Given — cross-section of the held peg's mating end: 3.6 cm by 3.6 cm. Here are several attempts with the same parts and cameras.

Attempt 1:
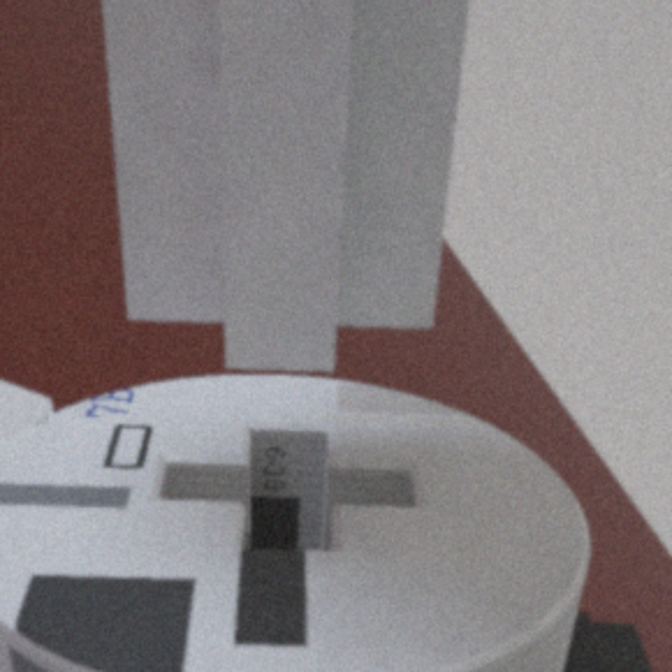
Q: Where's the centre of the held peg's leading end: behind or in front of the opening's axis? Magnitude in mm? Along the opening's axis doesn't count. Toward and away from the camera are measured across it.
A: in front, 6 mm
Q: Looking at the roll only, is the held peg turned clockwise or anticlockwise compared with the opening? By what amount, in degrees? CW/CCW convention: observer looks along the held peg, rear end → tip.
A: 0 deg
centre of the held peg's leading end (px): (281, 303)
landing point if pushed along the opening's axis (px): (276, 500)

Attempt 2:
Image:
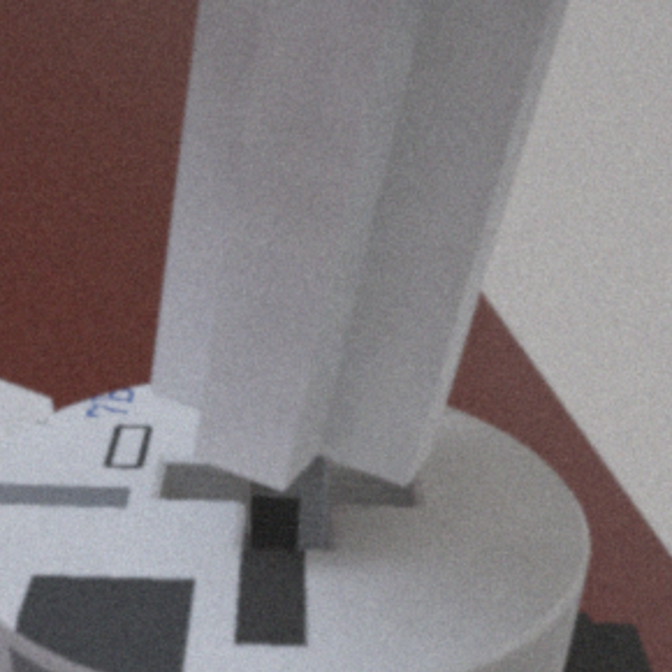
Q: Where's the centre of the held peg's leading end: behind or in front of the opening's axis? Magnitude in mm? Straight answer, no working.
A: in front, 6 mm
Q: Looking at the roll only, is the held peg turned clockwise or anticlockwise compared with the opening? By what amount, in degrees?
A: clockwise, 22 deg
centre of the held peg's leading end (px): (292, 423)
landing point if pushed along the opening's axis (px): (289, 499)

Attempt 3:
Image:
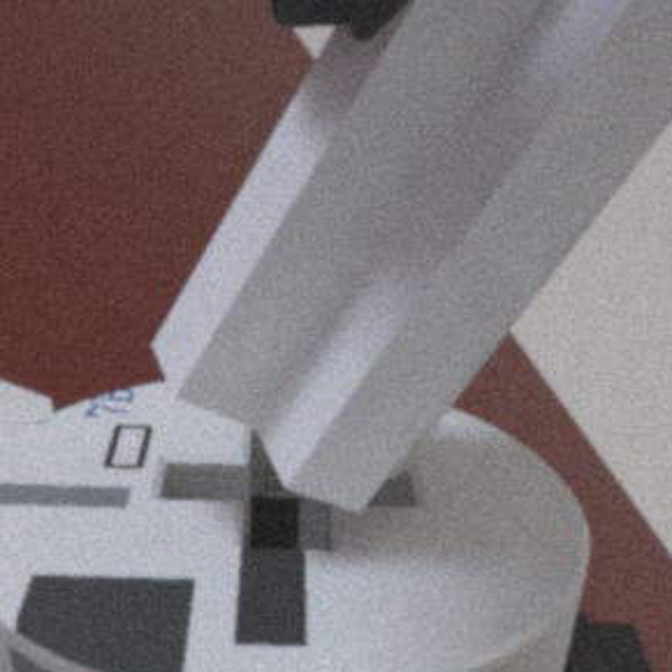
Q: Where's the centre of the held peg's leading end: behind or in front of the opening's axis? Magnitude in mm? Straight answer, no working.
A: in front, 4 mm
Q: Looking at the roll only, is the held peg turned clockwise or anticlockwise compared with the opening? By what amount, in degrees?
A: anticlockwise, 21 deg
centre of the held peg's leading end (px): (278, 416)
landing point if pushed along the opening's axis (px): (276, 493)

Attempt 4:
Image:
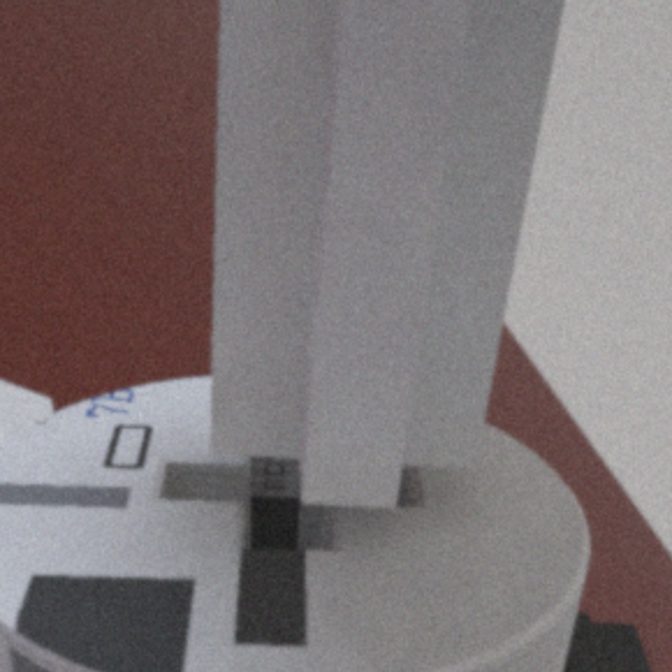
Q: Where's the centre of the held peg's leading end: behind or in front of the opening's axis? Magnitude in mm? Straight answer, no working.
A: 0 mm
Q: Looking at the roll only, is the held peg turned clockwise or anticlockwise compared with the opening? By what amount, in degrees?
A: anticlockwise, 1 deg
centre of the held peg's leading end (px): (341, 441)
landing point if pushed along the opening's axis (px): (338, 482)

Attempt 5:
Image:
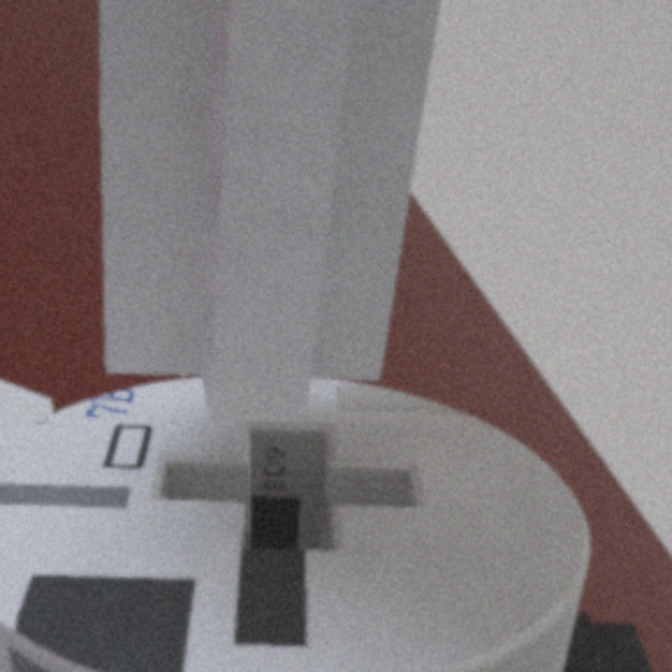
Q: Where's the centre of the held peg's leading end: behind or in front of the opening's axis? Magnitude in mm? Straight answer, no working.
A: behind, 2 mm
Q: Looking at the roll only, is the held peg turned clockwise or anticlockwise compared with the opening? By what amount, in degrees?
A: anticlockwise, 9 deg
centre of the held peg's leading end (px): (241, 356)
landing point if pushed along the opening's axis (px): (241, 470)
